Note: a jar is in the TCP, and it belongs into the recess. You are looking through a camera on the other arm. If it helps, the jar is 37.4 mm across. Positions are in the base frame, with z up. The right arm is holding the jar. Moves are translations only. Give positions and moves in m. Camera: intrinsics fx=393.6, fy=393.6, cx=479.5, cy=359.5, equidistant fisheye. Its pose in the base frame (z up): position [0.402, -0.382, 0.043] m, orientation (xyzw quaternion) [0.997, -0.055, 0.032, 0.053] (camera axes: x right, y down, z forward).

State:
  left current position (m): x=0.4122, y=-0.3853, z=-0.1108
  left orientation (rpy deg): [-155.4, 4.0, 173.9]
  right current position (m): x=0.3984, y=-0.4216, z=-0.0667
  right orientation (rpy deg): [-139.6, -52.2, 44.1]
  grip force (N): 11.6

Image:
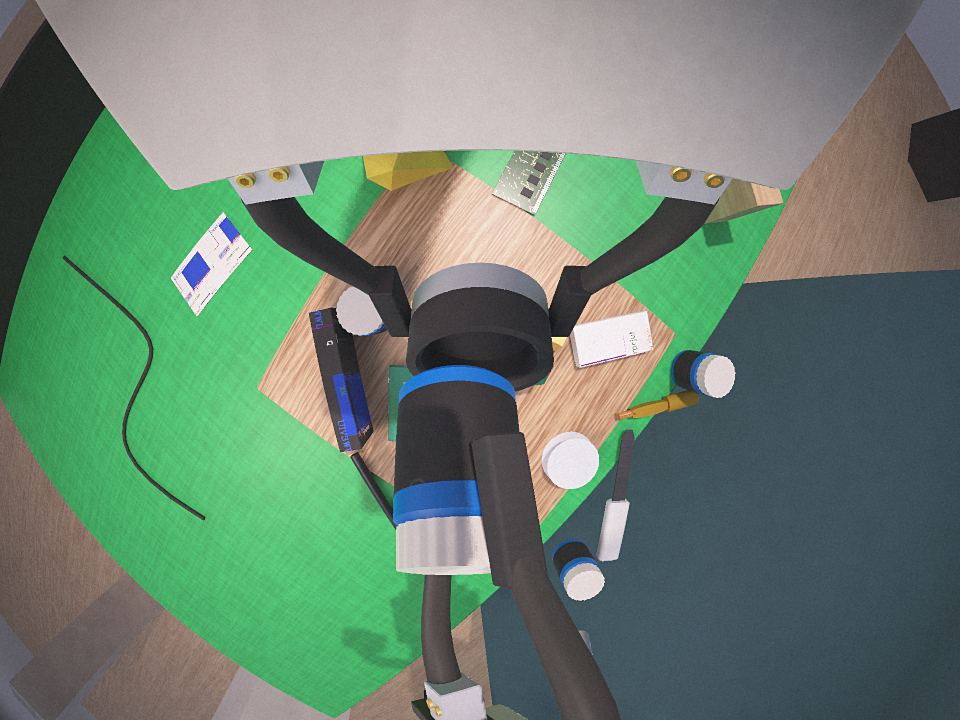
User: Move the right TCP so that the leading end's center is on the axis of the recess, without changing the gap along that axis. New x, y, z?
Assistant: x=0.4057, y=-0.4279, z=-0.0741

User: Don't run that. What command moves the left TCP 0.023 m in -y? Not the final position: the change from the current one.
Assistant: x=0.0000, y=-0.0230, z=0.0000
